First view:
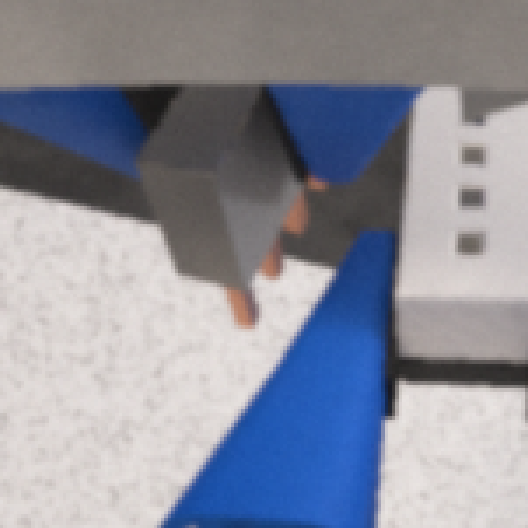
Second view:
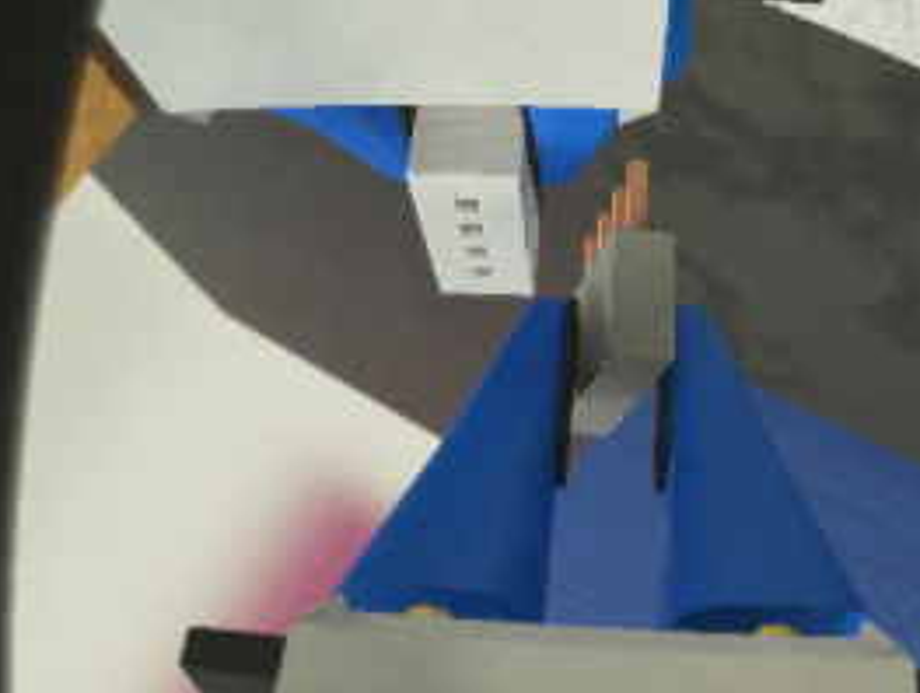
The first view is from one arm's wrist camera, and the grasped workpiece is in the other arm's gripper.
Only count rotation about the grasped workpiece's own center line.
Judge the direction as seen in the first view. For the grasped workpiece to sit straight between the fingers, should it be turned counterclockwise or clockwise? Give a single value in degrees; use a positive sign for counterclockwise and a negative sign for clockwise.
15
